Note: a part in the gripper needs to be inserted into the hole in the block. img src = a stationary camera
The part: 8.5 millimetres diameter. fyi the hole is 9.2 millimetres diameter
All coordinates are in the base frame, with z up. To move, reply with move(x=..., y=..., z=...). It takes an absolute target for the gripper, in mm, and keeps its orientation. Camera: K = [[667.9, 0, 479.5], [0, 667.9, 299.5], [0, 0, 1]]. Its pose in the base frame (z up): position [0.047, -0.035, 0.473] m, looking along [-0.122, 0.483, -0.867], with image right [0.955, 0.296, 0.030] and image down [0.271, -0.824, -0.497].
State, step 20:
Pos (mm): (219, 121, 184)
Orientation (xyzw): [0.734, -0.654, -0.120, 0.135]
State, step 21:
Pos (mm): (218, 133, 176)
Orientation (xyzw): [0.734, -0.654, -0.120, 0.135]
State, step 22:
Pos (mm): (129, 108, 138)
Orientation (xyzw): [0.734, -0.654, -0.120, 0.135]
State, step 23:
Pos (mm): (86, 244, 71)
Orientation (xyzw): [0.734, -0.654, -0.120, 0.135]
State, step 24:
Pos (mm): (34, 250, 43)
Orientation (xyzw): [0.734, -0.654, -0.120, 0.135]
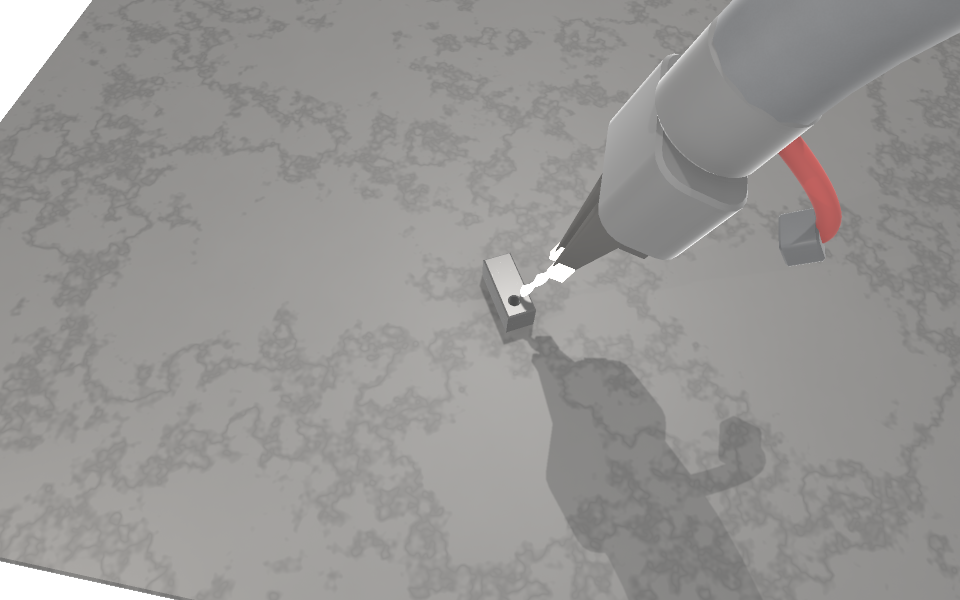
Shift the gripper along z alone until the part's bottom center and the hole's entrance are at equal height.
move(x=34, y=250, z=37)
